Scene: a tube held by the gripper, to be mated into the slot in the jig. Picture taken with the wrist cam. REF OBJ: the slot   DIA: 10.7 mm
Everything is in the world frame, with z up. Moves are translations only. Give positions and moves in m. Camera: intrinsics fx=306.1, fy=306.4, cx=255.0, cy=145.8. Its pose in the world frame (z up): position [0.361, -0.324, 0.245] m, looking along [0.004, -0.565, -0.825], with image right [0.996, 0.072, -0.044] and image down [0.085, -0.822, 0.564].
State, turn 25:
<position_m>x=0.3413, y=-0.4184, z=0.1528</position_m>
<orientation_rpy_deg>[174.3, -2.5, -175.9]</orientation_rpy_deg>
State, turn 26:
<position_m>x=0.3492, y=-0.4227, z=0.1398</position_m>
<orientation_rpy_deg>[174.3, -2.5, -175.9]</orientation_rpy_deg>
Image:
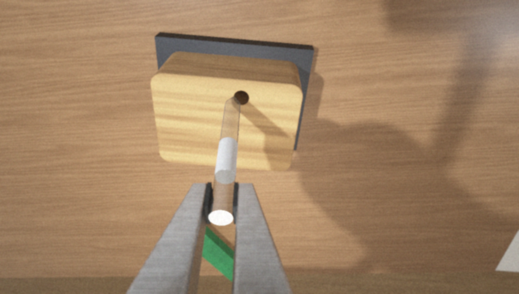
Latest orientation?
[174.3, -2.5, -175.9]
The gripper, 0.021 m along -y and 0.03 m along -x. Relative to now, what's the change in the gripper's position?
x=-0.0300, y=-0.0210, z=0.0000
